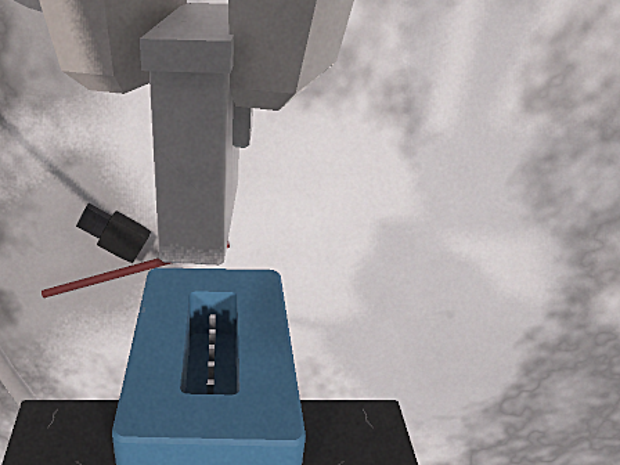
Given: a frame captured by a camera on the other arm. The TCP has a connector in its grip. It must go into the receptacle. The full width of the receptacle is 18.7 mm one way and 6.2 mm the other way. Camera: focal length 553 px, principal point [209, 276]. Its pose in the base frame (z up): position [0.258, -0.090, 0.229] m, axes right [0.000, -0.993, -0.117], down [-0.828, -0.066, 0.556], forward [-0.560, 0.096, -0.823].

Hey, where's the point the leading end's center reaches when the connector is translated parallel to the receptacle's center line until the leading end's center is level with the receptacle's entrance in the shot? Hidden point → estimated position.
[204, 350]
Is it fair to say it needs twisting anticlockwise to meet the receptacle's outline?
Yes
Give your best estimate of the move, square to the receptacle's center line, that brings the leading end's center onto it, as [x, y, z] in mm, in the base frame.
[-0.1, -0.6, -2.5]
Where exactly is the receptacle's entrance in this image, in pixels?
[211, 336]
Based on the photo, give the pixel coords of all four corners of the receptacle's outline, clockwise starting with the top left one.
[189, 291], [237, 292], [240, 395], [179, 393]
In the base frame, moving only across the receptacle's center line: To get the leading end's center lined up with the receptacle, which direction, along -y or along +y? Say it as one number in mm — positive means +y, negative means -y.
-0.6
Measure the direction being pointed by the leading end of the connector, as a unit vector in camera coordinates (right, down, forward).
[0.00, 0.84, 0.54]
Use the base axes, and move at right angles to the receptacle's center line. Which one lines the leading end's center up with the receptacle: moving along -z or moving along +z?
-z
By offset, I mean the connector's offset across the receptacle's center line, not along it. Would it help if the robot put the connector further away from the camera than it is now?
Yes
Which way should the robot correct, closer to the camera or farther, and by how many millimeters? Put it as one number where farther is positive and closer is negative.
+2.5 mm
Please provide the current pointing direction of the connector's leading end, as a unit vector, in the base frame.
[-1.00, 0.00, 0.03]
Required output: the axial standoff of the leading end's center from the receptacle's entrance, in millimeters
16.7 mm
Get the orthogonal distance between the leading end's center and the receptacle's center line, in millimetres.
2.6 mm
